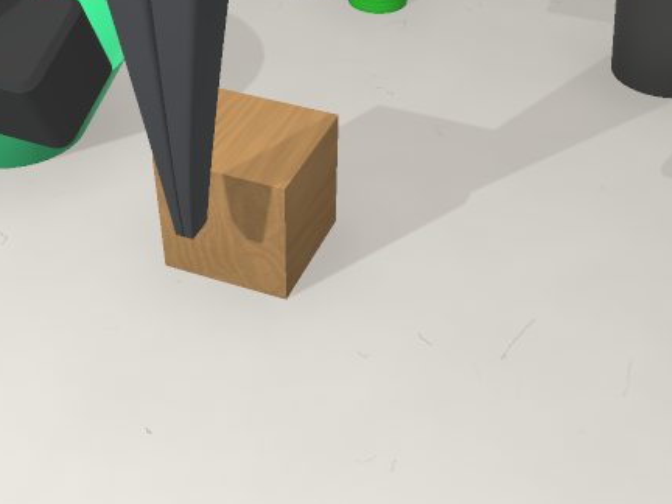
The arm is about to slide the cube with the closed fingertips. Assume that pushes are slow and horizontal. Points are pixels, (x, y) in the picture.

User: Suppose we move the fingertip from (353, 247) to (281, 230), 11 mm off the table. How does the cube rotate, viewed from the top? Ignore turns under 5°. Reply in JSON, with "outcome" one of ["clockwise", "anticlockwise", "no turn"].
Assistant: {"outcome": "no turn"}
